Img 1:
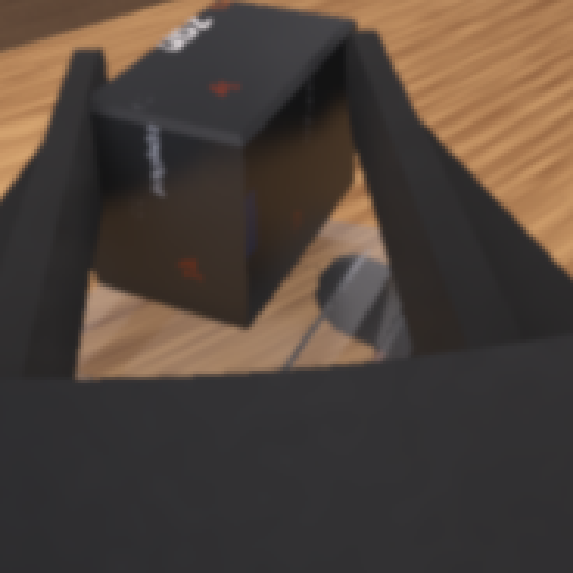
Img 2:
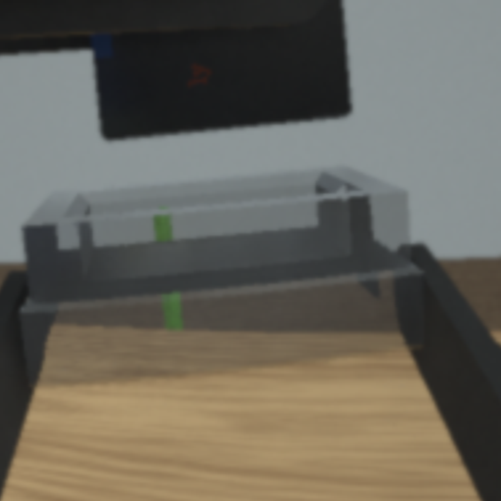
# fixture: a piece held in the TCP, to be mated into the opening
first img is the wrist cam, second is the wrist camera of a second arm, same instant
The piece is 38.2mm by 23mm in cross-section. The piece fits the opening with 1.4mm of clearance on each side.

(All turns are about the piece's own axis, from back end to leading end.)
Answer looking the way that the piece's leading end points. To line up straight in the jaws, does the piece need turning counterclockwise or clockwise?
Counterclockwise
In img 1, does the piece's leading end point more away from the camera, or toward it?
Away
